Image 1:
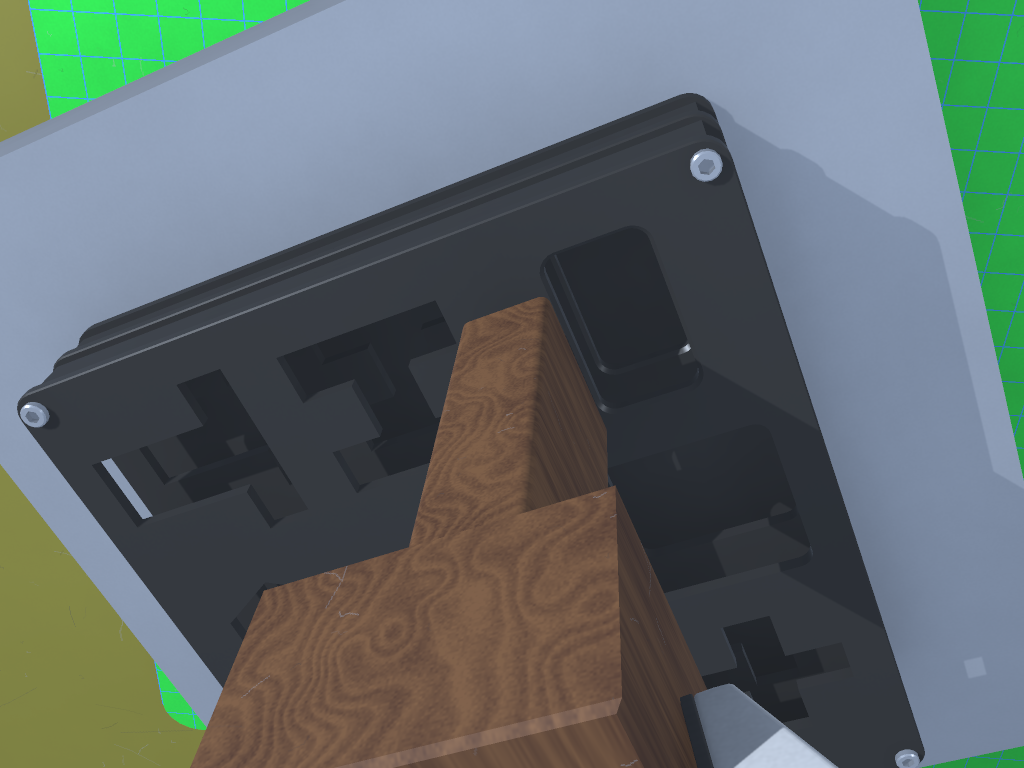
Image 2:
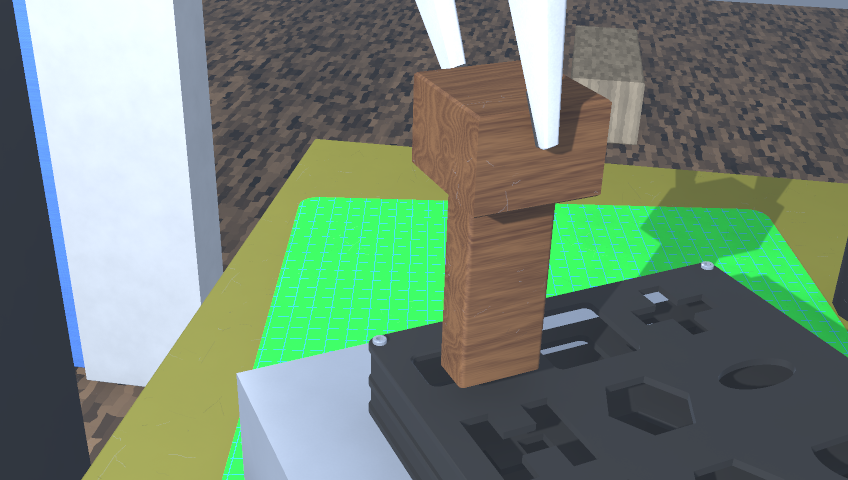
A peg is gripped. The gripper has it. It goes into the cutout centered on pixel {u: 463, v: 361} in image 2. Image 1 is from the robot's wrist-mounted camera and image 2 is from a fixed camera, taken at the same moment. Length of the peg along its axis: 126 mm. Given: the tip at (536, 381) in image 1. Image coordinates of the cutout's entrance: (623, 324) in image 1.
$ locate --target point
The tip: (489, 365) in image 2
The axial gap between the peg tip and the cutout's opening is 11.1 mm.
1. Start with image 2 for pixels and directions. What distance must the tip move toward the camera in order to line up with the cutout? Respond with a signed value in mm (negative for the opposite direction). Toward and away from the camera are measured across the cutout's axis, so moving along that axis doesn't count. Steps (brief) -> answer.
Image 2: tip at (489, 365), cutout at (463, 361)
Image 1: tip at (536, 381), cutout at (623, 324)
Let g be the gap along the axis, d the offset away from image 2's camera, and s the offset to the right in image 2
s ≈ 11.6 mm
In image 2 it looks -1.2 mm out along the axis: 0.82 g + 0.57 d - 0.01 s = -1.2
In image 1 it looks -20.0 mm across the axis (right is positive): 0.98 d - 0.21 s = -20.0
Solving: g = 11.1 mm, d = -17.9 mm
Final answer: -17.9
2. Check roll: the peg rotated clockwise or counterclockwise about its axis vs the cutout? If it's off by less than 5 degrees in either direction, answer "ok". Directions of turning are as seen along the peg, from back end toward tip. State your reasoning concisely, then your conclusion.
Across its tip, its midline runs from (449, 375) to (528, 355)
Matched to the cutout, that would run from (449, 375) to (528, 355)
So it's rolled about 0°
Final answer: ok
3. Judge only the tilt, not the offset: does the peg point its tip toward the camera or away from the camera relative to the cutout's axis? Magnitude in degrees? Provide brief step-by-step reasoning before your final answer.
If it were straight, the peg would be seen about 55° from end-on
It's seen about 55° from end-on
Its back end leans 55 - 55 = 0°
Final answer: 0 degrees
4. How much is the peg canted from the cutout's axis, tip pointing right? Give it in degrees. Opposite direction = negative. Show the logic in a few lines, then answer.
Tip at (489, 365)
50 mm back along its center line: (497, 263)
If it were straight, that would be at (497, 263)
The difference has a component of 0.2 px right
At about 2.47 px/mm, that's 0.2 / 2.47 = 0.1 mm
Its back end leans asin(0.1 / 50) = 0° that way
Final answer: 0
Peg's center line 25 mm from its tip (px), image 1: (530, 442)
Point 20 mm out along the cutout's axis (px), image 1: (625, 366)
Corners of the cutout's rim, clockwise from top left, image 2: (409, 357), (492, 337), (518, 365), (432, 386)
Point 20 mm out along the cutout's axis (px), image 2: (465, 323)
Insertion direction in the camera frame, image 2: [-0.03, 0.89, 0.46]
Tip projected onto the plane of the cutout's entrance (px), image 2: (488, 386)
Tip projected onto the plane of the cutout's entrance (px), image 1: (539, 358)
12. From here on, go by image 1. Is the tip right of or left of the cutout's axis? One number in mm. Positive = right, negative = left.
-19.3
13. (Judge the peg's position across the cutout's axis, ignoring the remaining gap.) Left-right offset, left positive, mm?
19.3 mm
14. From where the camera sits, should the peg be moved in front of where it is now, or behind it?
in front
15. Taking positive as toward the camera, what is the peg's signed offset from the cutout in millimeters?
-9.3 mm
